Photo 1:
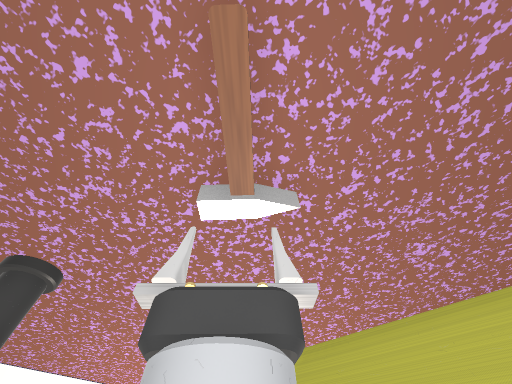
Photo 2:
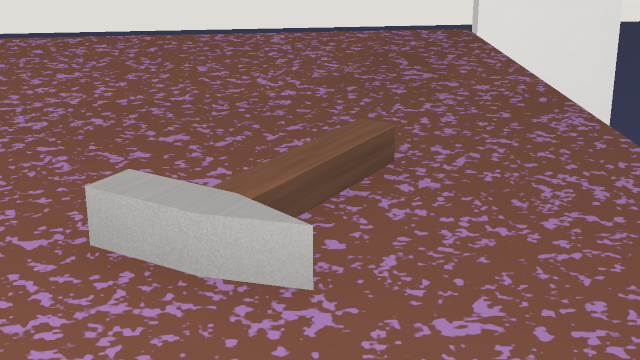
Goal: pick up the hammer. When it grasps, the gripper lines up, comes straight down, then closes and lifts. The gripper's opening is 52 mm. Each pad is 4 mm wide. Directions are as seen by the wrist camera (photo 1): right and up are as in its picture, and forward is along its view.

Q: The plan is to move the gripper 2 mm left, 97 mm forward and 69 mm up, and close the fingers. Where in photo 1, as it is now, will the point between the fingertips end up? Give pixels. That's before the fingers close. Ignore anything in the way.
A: (240, 153)

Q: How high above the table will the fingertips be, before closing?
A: 6 mm

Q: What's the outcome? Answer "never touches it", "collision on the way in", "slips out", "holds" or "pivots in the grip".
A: pivots in the grip

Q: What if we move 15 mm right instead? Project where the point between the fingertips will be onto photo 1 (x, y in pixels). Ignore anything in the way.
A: (255, 228)

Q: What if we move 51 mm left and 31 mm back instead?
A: (136, 238)

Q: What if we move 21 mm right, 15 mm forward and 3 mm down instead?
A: (263, 228)

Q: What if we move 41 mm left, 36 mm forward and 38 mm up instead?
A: (190, 177)
